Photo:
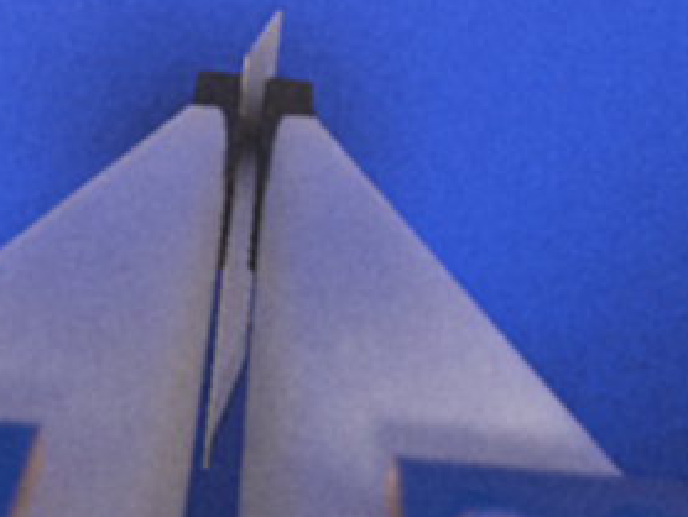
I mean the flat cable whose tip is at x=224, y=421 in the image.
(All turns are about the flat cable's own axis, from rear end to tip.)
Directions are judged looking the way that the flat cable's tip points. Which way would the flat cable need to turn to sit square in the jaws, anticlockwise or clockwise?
anticlockwise
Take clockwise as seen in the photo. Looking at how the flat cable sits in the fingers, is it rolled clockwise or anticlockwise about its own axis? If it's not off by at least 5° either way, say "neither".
clockwise
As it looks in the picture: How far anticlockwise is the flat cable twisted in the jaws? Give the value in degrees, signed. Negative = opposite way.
-9
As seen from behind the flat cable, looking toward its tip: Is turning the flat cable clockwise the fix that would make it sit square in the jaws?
no
